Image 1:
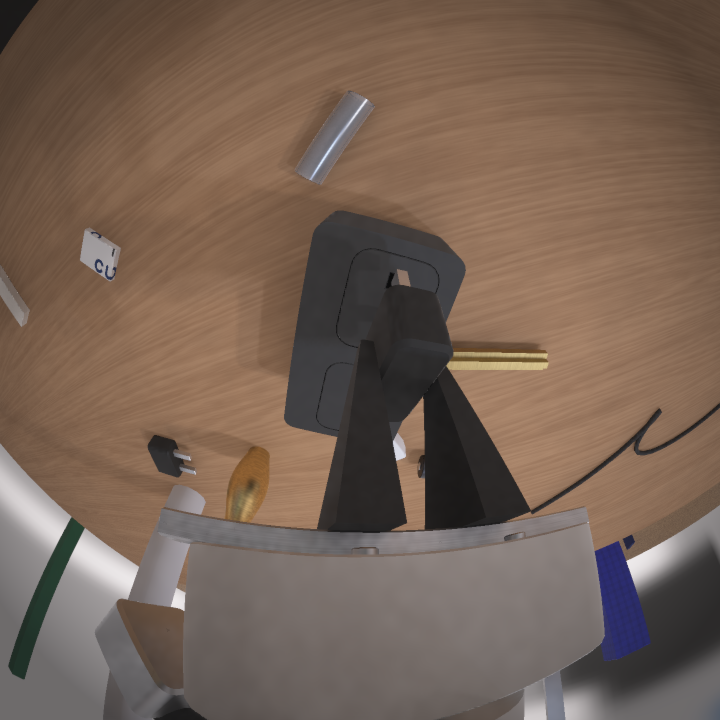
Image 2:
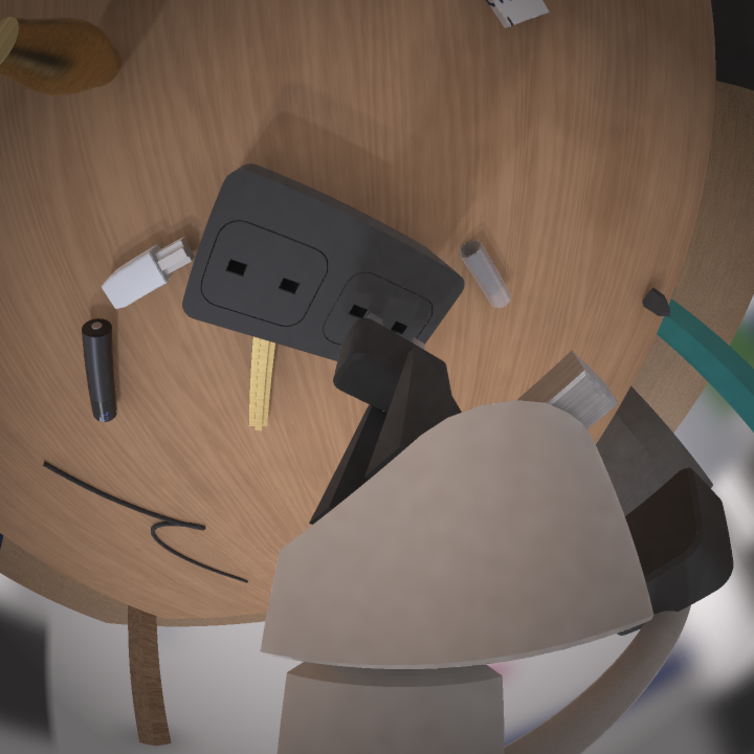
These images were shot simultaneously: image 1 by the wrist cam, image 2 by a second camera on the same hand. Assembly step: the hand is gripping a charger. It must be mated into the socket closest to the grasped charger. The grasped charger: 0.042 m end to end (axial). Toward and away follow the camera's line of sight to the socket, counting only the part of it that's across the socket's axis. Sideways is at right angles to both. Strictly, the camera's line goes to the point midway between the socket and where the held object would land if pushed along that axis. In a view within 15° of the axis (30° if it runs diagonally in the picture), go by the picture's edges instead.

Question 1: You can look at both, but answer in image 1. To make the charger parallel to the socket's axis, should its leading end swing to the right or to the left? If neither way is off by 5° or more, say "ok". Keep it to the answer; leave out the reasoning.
ok

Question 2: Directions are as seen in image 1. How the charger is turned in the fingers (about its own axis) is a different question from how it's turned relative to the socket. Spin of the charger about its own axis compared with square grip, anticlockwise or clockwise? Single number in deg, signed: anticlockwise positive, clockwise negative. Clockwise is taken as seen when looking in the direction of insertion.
0

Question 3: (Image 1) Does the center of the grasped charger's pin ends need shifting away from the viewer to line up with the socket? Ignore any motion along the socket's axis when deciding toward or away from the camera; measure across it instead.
Yes

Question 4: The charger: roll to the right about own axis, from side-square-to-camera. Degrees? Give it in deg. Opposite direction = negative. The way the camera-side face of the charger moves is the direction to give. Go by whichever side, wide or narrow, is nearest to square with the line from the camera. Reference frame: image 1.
24

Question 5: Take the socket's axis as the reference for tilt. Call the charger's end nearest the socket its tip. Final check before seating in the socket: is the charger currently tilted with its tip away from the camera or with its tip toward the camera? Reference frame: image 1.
It is tilted with its tip 18° toward the camera.

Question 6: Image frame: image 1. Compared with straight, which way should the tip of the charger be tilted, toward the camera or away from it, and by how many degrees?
Away from the camera, 18°
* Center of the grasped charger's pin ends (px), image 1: (389, 298)
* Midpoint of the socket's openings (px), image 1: (385, 306)
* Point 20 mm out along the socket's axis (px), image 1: (387, 329)
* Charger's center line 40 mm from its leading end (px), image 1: (400, 384)
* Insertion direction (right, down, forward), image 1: [0.05, -0.55, 0.83]
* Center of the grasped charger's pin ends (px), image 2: (395, 330)
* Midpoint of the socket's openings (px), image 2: (379, 320)
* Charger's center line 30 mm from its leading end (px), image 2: (395, 374)
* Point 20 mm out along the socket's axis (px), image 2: (393, 345)
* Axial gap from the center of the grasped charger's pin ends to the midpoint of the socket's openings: 5.8 mm
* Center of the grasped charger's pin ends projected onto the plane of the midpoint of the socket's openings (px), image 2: (391, 324)
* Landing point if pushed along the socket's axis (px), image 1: (389, 292)
